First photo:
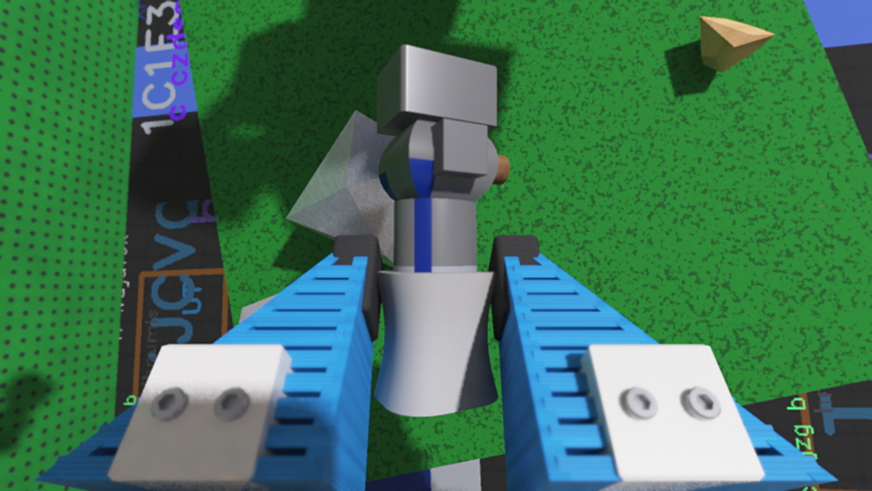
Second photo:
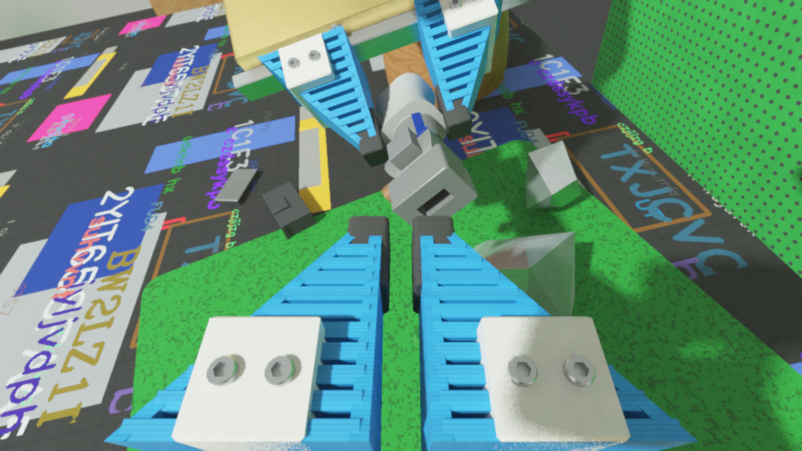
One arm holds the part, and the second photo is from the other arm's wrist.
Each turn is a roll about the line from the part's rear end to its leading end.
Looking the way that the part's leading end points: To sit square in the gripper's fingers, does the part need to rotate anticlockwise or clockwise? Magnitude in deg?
Anticlockwise, 26°
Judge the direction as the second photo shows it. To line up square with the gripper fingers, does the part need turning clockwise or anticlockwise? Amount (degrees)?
Clockwise, 26°
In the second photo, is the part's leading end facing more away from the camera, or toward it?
Toward
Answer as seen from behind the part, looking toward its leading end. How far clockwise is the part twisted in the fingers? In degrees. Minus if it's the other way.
+26
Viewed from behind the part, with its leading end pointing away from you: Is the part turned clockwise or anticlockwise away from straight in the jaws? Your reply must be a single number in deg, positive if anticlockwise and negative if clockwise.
-26
